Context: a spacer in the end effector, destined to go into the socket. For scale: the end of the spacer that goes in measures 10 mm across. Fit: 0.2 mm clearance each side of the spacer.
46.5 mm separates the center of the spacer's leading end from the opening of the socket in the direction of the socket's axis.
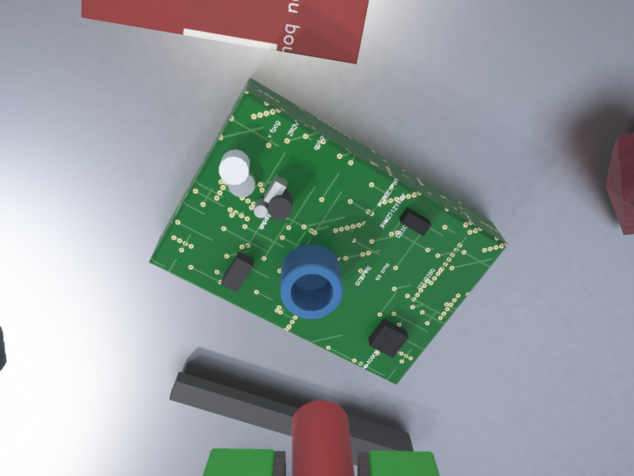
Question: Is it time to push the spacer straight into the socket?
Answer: Yes. It's lined up and straight, so push it straight in.
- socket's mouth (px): (311, 292)
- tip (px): (320, 423)
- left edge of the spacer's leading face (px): (292, 424)
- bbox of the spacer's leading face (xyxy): [292, 400, 348, 444]
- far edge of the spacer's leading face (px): (321, 444)
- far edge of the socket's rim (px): (313, 311)
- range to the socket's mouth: 15.9 cm
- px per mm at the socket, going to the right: 4.1
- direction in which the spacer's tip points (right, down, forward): [-0.03, -0.42, 0.91]
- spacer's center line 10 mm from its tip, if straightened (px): (322, 464)
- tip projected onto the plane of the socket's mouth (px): (312, 293)
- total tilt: 0 deg
